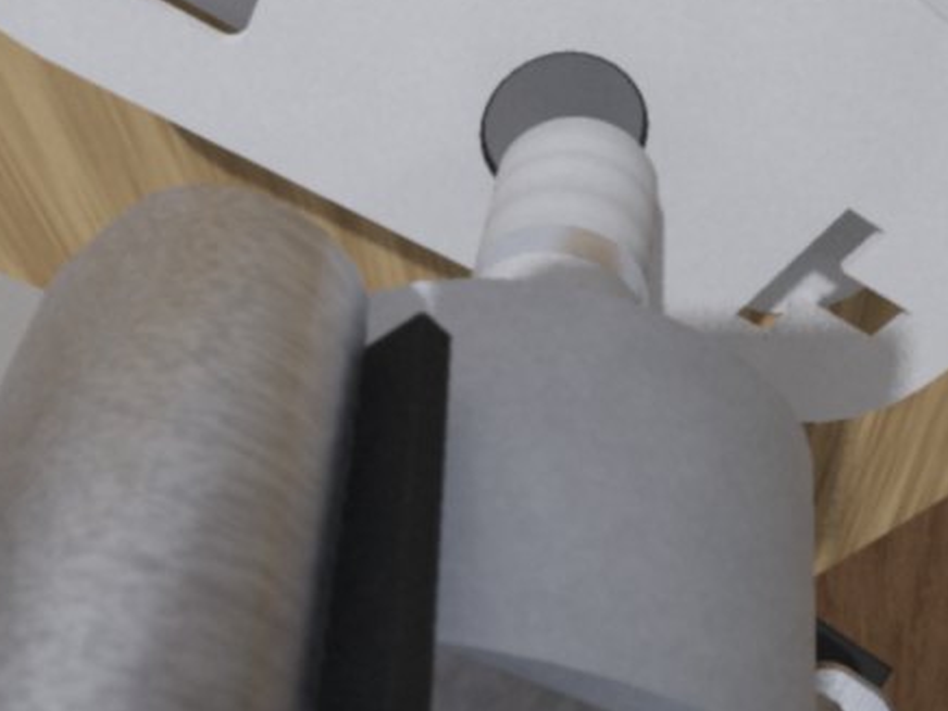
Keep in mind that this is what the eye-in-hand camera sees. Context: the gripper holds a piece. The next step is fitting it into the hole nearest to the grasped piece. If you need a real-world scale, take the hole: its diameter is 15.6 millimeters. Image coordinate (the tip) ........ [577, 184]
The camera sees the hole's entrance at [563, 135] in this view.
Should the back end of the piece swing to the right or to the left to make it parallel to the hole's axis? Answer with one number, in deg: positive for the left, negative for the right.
-10
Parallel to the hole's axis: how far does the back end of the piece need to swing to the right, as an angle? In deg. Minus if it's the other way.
10
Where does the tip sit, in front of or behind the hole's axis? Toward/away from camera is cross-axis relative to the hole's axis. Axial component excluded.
Behind
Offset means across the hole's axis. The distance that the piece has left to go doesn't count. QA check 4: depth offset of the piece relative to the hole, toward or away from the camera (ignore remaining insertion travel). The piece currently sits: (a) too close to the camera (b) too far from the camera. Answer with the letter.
b
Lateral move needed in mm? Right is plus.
-1 mm
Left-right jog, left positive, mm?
1 mm
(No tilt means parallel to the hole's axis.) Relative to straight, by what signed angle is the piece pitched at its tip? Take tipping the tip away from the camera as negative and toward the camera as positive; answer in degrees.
+5°
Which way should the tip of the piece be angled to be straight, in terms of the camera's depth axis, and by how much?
Away from the camera, 5°
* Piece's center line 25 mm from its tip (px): [540, 389]
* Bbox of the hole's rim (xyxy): [484, 56, 644, 205]
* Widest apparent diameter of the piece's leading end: 153 px
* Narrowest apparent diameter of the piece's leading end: 125 px
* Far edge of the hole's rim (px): [569, 204]
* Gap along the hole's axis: 6 mm
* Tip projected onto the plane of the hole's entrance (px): [574, 151]
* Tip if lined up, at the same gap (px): [565, 168]
